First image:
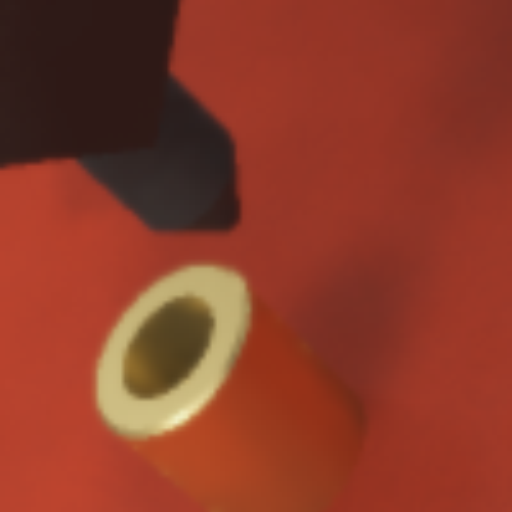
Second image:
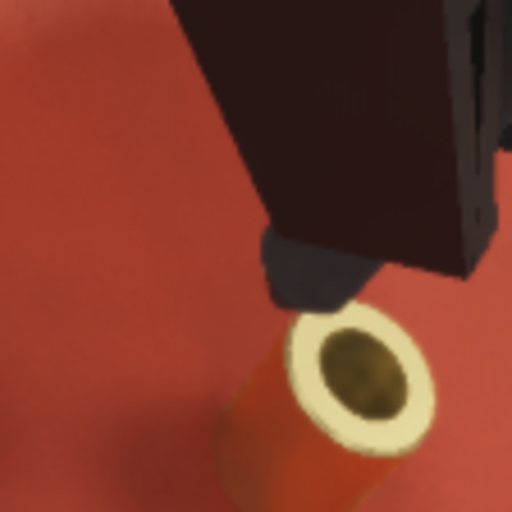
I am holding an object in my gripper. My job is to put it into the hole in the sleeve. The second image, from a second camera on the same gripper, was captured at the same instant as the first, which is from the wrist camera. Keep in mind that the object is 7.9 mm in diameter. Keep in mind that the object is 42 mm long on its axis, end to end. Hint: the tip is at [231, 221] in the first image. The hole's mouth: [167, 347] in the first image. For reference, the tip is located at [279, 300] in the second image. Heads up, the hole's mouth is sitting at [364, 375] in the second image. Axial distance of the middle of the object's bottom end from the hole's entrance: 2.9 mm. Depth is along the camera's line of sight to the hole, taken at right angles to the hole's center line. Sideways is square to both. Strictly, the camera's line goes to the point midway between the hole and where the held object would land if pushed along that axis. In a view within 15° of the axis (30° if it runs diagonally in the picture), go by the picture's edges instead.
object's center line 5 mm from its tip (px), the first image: [185, 177]
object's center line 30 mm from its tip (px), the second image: [491, 43]
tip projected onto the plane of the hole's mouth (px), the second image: [263, 321]
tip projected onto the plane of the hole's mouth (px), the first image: [256, 247]

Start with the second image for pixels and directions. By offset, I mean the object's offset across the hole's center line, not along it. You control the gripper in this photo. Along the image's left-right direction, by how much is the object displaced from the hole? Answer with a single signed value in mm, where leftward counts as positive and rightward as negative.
+8 mm

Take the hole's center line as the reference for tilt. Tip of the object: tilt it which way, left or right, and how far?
1.5° to the right

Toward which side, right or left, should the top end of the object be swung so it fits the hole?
left

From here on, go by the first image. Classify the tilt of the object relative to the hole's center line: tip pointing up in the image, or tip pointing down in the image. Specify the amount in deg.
up, 1.5°
